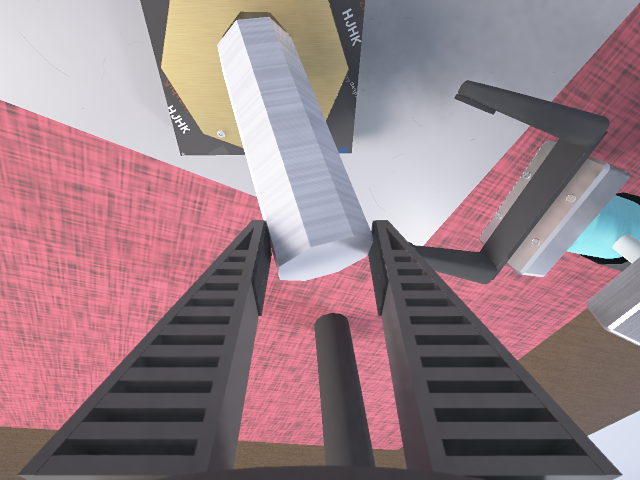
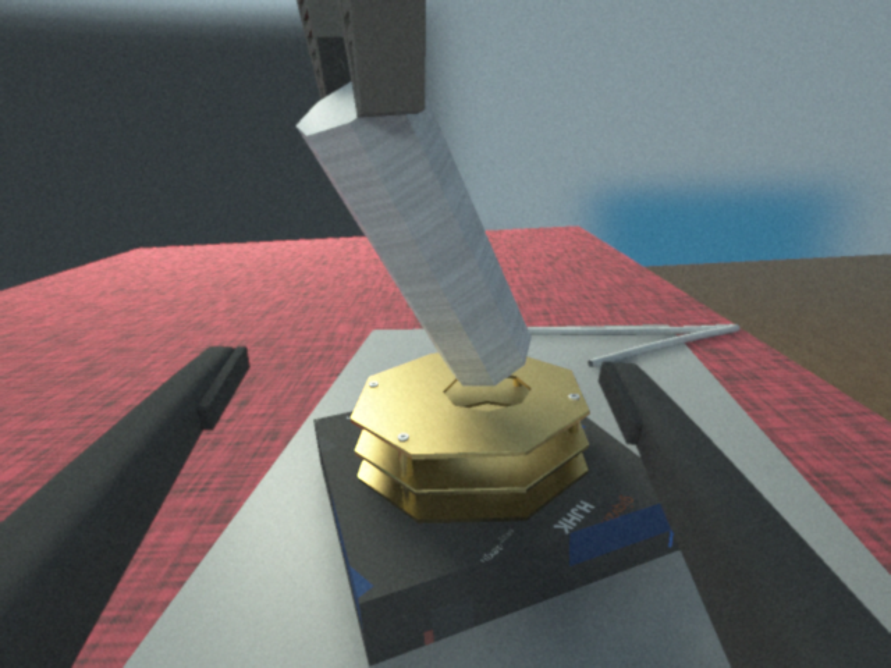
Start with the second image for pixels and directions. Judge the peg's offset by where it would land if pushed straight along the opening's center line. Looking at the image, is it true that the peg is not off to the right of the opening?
No

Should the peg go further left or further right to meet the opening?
left

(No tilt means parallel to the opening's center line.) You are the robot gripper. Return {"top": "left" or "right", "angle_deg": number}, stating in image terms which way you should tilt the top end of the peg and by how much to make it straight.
{"top": "right", "angle_deg": 18.6}

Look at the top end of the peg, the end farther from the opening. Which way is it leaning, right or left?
Left

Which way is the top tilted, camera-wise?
Toward the camera.

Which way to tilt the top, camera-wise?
Away from the camera.

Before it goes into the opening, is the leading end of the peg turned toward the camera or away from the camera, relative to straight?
away
